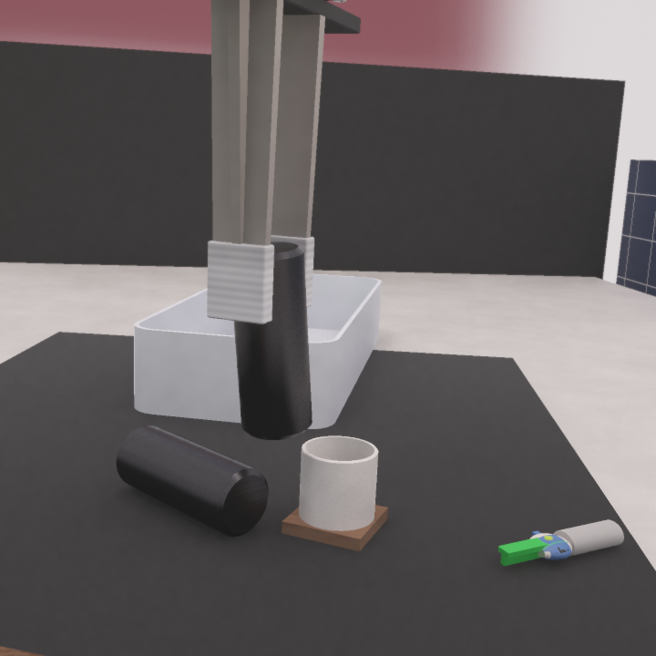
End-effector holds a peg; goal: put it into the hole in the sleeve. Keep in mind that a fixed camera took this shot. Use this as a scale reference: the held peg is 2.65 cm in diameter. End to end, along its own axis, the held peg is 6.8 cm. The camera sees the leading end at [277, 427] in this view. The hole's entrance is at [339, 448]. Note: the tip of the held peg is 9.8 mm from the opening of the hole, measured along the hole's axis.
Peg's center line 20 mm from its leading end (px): [274, 377]
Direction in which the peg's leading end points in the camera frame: [0.04, 0.96, 0.28]
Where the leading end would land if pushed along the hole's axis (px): [276, 452]
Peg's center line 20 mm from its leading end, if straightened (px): [279, 376]

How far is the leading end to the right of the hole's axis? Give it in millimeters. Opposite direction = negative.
-24.1

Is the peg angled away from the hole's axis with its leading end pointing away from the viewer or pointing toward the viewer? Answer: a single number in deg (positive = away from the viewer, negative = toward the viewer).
5

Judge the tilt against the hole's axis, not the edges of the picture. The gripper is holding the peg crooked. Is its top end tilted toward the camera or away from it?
toward

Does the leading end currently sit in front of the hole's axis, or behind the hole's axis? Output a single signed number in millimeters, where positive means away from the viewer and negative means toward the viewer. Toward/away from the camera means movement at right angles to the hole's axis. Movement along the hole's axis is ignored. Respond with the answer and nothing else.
-7.3
